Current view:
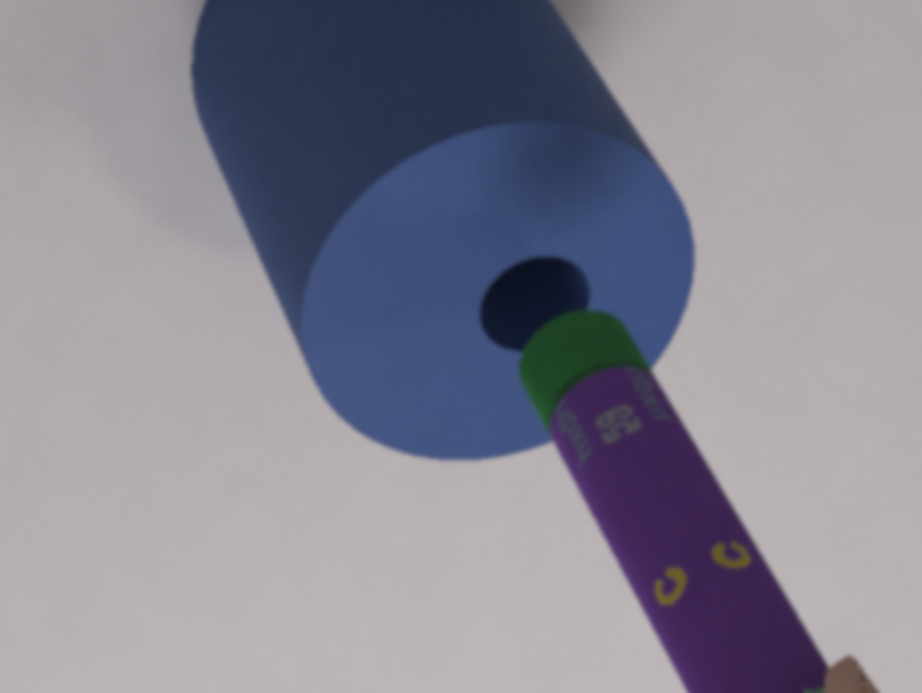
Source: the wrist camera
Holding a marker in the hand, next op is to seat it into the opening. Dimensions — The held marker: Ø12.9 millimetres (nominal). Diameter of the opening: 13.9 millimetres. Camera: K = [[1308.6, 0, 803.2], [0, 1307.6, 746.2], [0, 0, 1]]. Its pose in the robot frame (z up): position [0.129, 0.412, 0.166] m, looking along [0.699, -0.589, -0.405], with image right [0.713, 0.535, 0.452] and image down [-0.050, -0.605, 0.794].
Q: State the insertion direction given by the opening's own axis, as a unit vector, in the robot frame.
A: [0.00, 0.00, -1.00]

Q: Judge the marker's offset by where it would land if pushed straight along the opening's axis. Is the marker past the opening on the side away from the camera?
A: No

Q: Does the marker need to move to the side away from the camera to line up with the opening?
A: Yes

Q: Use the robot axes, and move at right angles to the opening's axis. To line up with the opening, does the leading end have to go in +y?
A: No

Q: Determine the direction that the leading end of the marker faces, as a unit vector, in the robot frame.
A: [0.00, 0.00, -1.00]
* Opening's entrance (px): (535, 305)
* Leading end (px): (571, 352)
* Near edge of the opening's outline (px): (512, 265)
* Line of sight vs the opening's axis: 45 degrees
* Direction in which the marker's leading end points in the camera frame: [-0.45, -0.79, 0.41]
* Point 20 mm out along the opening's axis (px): (600, 421)

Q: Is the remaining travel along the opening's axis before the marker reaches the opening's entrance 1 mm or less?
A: No
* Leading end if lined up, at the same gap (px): (589, 400)
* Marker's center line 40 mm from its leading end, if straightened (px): (729, 630)
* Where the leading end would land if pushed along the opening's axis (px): (516, 254)
